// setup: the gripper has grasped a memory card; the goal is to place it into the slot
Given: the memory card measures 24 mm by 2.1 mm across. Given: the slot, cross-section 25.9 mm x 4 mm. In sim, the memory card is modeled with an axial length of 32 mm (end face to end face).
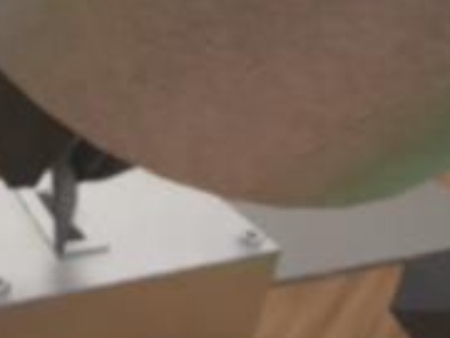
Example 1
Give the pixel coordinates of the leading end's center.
(67, 227)
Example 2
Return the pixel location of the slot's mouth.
(58, 213)
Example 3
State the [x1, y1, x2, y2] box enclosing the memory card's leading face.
[54, 201, 78, 255]
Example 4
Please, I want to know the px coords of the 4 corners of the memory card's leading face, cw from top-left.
(70, 201), (78, 202), (63, 255), (54, 254)
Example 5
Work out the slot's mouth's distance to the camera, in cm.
16.2 cm
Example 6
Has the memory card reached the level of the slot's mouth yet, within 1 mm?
yes
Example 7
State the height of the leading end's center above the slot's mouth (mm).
0.8 mm
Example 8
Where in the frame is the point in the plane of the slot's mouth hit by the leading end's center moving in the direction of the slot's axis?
(66, 229)
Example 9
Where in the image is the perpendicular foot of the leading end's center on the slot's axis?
(58, 211)
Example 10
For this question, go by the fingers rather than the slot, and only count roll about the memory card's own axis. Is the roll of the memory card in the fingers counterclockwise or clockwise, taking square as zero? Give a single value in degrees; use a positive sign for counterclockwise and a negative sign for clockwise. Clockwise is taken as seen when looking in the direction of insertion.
-32
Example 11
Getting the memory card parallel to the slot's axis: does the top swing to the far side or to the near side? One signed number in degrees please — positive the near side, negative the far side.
-2
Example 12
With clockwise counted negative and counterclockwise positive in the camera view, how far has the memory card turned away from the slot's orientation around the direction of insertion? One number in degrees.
-32°
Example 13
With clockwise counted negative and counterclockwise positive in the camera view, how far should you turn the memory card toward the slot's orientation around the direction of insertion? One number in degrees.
+32°
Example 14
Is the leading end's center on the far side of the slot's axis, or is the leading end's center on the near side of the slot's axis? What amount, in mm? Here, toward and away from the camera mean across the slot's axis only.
near side, 7.6 mm
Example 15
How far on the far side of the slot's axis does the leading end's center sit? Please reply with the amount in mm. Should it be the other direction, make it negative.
-7.6
